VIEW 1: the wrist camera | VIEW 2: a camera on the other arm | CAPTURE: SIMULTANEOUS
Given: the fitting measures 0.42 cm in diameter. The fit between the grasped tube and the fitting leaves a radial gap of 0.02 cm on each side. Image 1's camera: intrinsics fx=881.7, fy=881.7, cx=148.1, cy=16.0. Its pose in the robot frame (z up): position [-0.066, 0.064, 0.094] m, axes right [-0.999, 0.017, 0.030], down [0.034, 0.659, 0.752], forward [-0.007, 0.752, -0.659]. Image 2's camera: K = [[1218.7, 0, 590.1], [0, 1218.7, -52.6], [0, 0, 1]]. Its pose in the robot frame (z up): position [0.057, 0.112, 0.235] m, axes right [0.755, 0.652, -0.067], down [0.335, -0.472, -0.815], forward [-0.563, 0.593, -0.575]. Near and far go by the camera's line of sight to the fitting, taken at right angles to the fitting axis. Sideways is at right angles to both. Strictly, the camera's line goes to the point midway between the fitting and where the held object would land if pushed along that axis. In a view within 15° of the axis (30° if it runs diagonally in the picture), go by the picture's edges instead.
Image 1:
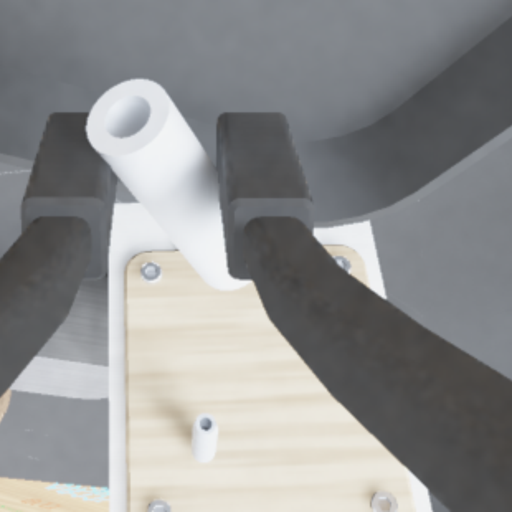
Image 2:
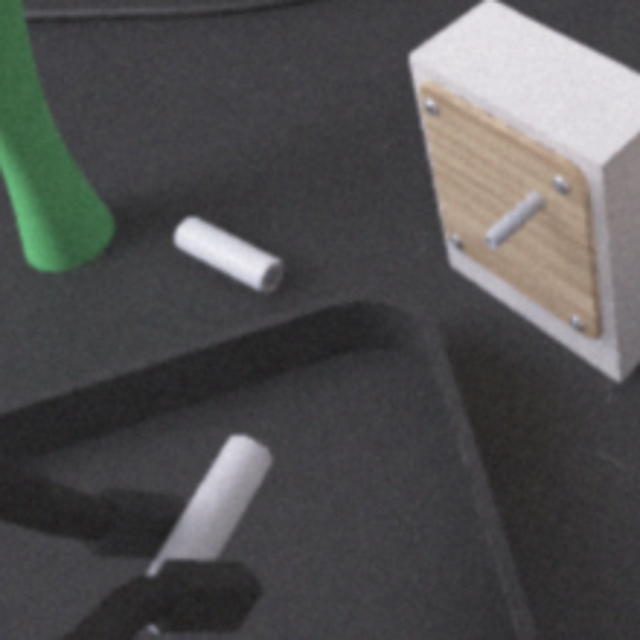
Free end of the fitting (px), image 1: [205, 423]
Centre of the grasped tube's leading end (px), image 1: [231, 256]
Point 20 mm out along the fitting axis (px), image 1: [210, 381]
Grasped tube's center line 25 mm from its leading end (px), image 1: [146, 141]
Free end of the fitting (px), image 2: [489, 242]
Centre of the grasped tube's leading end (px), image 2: [251, 449]
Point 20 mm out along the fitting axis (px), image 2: [415, 307]
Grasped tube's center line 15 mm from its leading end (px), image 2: [202, 531]
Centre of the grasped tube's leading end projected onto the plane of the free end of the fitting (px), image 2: [486, 243]
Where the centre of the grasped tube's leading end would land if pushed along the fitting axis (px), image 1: [212, 416]

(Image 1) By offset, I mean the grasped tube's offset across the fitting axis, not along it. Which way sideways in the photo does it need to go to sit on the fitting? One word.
left

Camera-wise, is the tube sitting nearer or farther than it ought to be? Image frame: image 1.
farther

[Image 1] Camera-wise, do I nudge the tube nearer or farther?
nearer

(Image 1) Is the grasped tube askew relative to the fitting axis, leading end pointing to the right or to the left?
Right

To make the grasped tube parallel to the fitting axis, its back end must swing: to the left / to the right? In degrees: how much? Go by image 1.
Right, 22°
